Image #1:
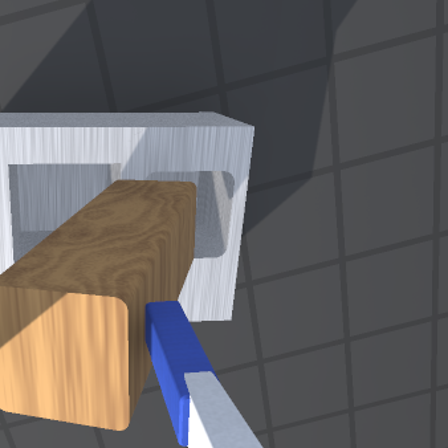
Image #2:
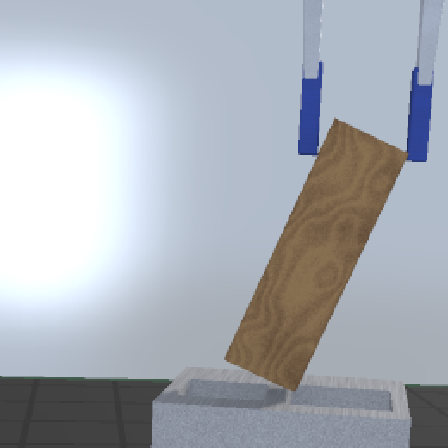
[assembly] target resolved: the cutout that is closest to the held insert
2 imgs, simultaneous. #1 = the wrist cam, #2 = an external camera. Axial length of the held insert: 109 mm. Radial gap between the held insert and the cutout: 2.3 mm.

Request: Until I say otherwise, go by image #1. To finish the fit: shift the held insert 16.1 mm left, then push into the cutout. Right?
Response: No. That move goes the wrong way. Swing the held insert's tail end 22 deg right, pivoting on its tip. Twist it 2 deg clockwise, as seen from its tail end. Move the held insert 16.1 mm right. Then slide it straight in.

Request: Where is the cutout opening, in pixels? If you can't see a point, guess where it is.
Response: [186, 216]

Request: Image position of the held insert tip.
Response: [153, 221]

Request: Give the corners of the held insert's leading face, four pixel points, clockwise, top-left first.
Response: [112, 179], [197, 181], [193, 263], [114, 257]

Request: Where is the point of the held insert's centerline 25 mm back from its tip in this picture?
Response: [139, 241]

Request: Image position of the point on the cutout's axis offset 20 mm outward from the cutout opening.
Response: [199, 230]

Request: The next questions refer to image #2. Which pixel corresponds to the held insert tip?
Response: [261, 369]

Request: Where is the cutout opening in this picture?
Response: [224, 389]

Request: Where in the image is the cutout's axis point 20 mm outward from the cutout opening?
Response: [226, 344]

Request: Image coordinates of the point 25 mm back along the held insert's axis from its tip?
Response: [285, 317]

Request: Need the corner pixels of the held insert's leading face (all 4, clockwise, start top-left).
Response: [230, 346], [297, 377], [295, 392], [223, 359]

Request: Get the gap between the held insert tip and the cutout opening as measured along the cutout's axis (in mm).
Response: 10.3

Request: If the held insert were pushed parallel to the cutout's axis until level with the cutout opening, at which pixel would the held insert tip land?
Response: [260, 392]

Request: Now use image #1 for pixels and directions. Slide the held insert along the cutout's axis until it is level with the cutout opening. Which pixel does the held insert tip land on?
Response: [149, 214]

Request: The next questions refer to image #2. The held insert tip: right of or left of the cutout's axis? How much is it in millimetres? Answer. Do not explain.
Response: 15.9 mm right

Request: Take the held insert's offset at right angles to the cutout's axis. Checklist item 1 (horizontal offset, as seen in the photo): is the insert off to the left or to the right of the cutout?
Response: Right
